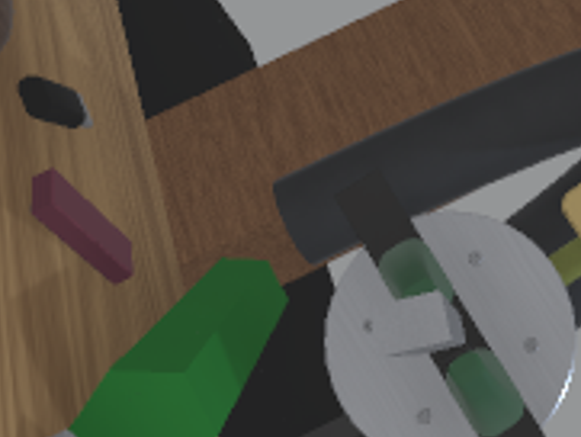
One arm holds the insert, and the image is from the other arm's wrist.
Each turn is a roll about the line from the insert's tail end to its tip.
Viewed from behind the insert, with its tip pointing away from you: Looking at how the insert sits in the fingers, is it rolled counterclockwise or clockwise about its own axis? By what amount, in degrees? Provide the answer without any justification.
Counterclockwise, 19.4 degrees
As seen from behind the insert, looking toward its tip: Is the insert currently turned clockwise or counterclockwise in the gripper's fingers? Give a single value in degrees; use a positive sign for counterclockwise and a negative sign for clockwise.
19.4
